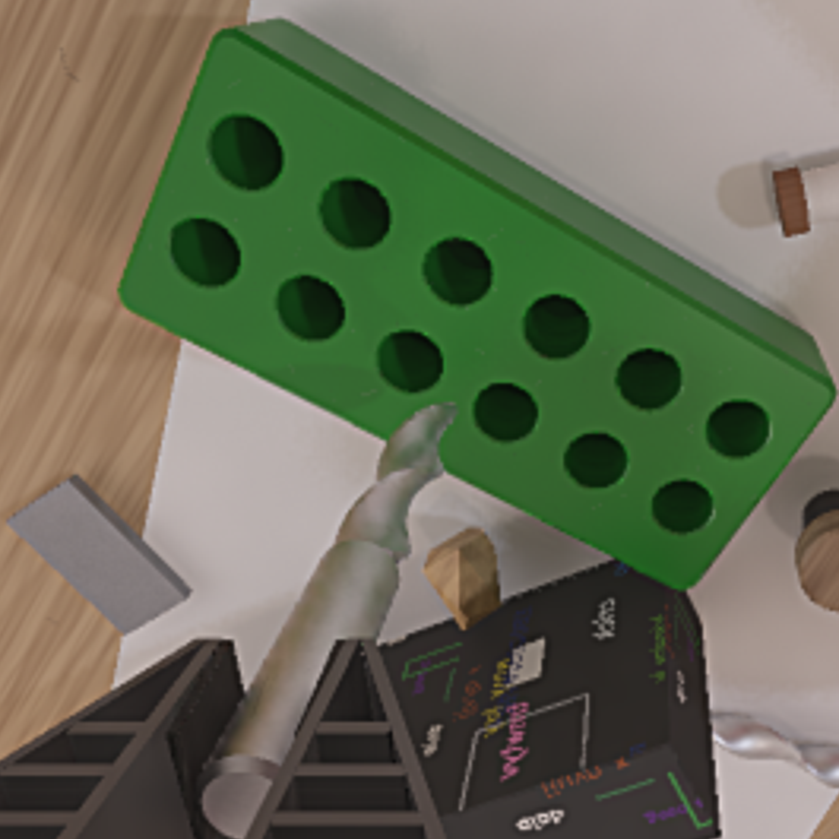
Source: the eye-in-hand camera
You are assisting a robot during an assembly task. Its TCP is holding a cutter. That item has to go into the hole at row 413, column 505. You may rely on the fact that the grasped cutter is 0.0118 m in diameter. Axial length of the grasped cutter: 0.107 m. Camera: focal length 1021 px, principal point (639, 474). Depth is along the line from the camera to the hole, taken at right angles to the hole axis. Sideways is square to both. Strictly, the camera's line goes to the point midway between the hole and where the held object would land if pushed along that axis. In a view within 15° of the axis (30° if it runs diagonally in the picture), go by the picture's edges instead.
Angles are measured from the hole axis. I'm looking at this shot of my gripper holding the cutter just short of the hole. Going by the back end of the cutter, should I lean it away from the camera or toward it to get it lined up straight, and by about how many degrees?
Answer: Away from the camera, 2°

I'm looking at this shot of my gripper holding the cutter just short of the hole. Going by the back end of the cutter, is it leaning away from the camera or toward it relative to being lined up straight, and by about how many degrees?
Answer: Toward the camera, 2°

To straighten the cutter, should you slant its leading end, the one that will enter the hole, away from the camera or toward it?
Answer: toward

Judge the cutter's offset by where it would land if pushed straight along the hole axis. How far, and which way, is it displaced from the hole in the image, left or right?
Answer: 13.4 mm left
